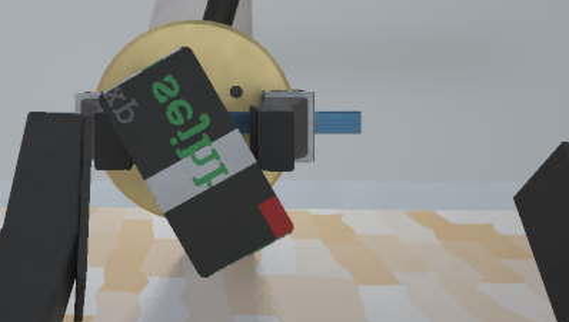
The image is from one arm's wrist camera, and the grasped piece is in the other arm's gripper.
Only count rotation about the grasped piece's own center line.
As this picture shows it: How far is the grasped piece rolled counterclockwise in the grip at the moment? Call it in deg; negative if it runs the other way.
29.5
